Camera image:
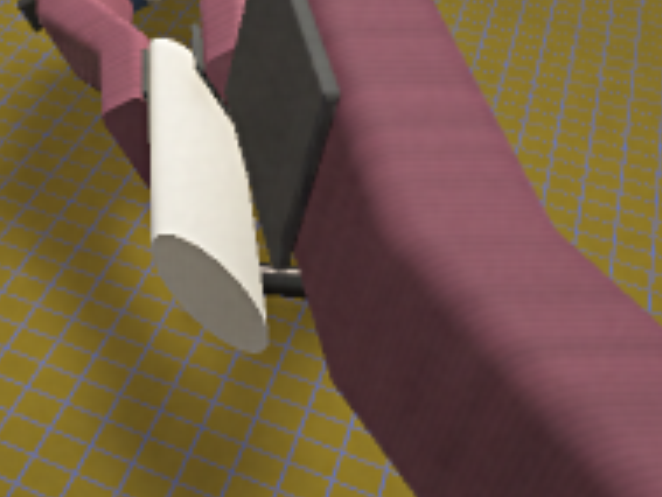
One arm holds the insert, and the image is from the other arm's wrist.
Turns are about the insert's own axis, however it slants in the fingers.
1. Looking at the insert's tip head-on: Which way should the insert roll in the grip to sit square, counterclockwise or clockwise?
clockwise
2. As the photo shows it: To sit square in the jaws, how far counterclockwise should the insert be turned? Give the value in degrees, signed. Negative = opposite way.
-8
